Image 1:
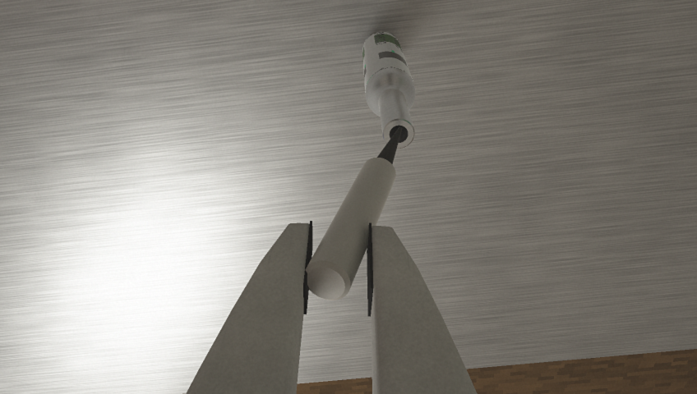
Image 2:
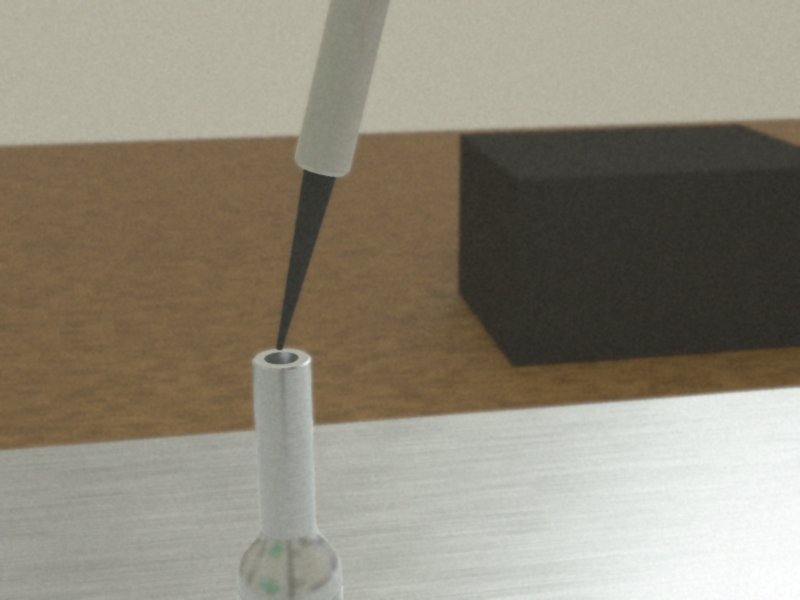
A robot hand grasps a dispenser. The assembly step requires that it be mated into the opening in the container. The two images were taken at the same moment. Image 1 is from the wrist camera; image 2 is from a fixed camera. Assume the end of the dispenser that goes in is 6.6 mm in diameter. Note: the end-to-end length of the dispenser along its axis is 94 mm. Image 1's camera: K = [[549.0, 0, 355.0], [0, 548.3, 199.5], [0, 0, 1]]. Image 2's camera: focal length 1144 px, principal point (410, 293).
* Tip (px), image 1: (400, 128)
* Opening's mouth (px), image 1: (398, 134)
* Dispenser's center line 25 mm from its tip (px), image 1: (387, 156)
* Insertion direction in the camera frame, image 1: [0.00, -0.47, 0.88]
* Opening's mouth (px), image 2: (281, 358)
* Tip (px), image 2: (279, 349)
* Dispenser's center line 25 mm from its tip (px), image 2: (306, 230)
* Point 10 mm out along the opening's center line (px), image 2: (279, 311)
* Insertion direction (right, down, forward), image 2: [0.00, 0.95, 0.31]
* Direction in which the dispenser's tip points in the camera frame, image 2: [-0.24, 0.93, 0.27]
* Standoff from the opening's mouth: 3.2 mm
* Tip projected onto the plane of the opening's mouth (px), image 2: (279, 364)
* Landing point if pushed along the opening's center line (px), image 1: (399, 125)
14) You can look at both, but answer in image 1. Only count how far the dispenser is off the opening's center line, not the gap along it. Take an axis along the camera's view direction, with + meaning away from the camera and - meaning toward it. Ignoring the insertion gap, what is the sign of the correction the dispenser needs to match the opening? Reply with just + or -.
+
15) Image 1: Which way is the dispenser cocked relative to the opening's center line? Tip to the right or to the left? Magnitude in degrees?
14° right
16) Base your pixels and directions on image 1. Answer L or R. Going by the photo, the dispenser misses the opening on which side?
R
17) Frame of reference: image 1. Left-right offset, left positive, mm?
-1.0 mm
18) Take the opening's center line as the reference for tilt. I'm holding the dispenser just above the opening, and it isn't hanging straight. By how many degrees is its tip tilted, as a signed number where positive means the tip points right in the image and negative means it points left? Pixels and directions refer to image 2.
-14°
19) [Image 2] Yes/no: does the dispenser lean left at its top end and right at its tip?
no
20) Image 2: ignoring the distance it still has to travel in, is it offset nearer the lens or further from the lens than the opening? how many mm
nearer the lens, 3.5 mm
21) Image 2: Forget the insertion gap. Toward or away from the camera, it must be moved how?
Away from the camera
